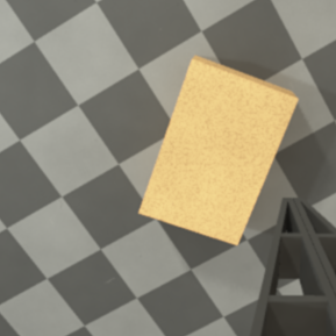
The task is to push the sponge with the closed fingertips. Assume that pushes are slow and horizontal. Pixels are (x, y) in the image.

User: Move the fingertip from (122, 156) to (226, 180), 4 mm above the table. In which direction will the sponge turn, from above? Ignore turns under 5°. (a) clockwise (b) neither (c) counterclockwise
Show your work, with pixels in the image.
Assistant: In the image, it goes mostly right.
The center of mass is at (216, 150).
The push's line passes below the center of mass.
Pushing right, below the center of mass, turns it counterclockwise.
Answer: c
